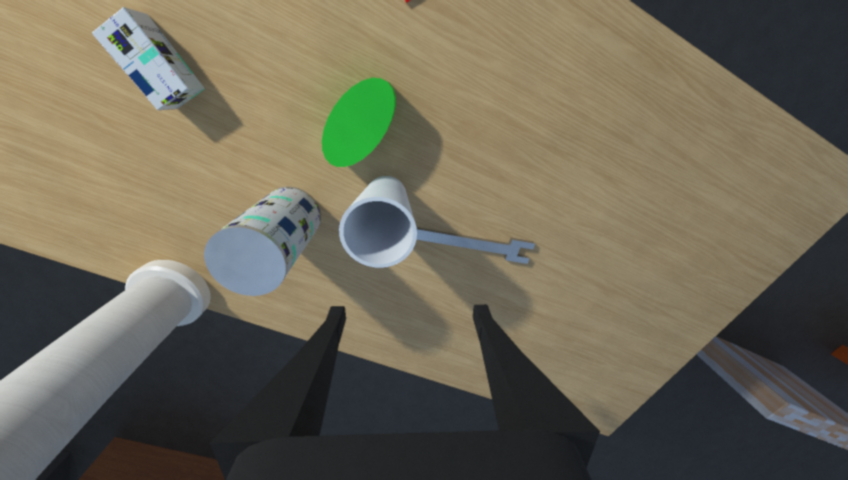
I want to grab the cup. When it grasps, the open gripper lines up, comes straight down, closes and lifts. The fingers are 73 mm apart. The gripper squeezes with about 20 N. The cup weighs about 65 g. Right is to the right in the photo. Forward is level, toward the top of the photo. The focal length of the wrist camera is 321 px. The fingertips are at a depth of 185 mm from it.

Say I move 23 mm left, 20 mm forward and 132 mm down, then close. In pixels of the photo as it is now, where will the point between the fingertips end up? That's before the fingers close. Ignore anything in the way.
(383, 205)

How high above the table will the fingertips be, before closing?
83 mm

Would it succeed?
Yes.
